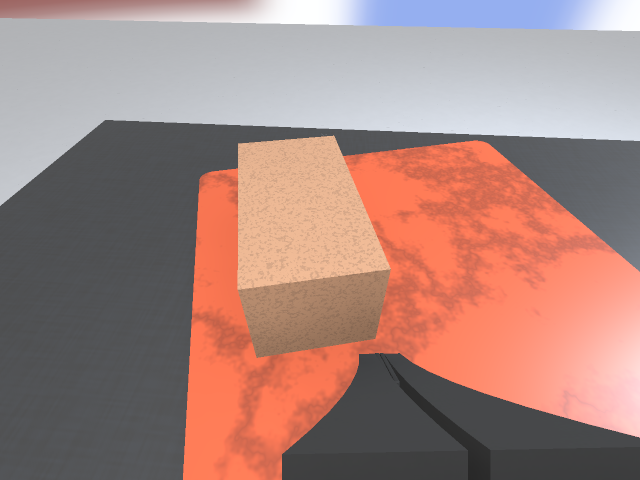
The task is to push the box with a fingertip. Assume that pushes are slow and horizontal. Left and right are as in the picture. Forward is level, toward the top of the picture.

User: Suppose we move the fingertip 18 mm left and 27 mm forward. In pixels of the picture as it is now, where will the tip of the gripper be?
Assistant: (334, 306)

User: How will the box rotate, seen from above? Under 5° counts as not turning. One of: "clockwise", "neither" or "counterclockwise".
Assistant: neither

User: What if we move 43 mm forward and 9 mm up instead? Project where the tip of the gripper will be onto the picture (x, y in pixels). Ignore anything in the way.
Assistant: (370, 270)

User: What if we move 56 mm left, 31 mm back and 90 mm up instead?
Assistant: (133, 286)

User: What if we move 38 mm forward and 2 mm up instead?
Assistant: (369, 285)
